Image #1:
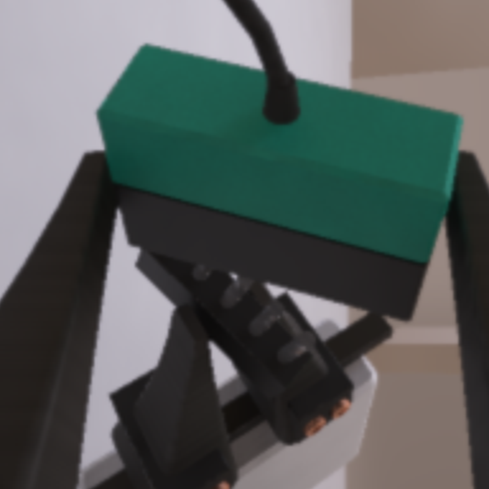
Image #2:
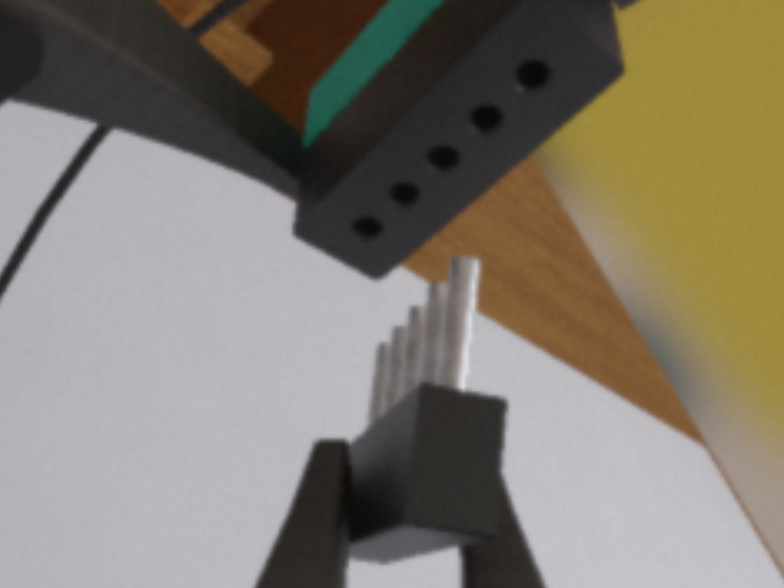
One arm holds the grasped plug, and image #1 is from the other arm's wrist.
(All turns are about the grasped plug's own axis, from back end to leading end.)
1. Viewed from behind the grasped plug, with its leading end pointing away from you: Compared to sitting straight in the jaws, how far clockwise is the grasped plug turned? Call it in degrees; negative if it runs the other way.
17
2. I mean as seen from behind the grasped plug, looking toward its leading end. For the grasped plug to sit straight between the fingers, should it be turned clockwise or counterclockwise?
Counterclockwise
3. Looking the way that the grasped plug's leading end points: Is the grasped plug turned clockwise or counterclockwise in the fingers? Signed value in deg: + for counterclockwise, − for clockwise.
-17
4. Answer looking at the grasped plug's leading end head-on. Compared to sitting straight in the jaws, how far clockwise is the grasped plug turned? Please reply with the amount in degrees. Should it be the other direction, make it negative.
-17
